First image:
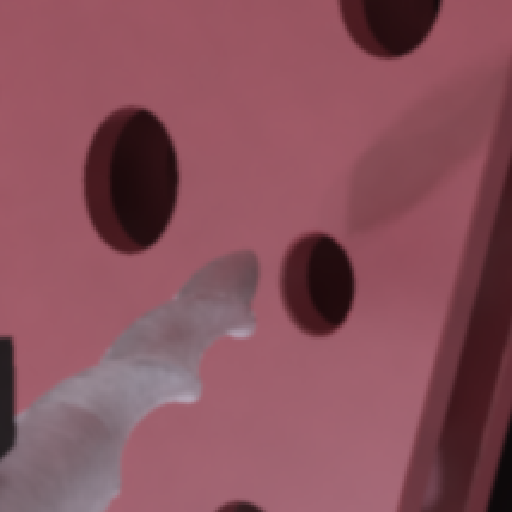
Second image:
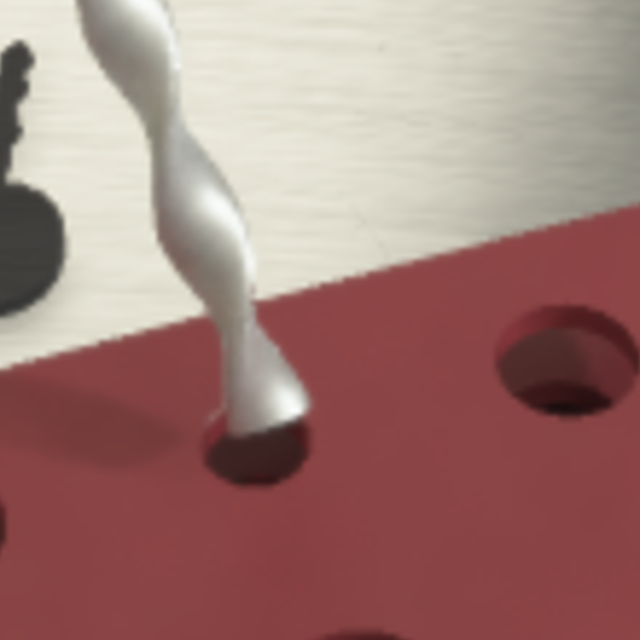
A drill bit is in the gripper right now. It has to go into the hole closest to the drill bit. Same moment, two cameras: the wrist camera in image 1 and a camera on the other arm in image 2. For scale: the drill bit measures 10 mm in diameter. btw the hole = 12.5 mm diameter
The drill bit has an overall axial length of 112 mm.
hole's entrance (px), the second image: [255, 442]
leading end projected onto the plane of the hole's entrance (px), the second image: [273, 467]
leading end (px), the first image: [238, 288]
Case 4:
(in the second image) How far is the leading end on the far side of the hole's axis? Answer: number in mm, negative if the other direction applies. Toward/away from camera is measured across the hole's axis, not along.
-3.8
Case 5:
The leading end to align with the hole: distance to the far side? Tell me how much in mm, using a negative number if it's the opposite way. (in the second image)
3.8
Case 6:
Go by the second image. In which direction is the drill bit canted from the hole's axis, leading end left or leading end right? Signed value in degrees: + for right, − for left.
15.0
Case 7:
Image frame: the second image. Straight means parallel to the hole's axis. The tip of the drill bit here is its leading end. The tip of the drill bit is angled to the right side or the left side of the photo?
It is angled to the right side.
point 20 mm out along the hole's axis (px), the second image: [247, 336]
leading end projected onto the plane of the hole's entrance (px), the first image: [292, 277]
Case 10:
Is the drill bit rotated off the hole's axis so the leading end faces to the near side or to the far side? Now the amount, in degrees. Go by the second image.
near side, 31.7°
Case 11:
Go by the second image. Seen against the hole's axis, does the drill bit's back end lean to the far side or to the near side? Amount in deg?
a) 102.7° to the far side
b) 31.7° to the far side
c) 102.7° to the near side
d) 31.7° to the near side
b
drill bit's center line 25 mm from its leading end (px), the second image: [199, 222]
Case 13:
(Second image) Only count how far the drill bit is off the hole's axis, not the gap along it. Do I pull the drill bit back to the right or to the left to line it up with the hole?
left
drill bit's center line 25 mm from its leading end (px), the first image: [185, 340]
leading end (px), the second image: [270, 419]
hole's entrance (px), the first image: [316, 283]
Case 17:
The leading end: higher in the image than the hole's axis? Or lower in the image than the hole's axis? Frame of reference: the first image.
higher
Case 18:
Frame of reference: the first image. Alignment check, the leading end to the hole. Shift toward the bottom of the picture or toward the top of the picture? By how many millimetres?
down, 1.3 mm
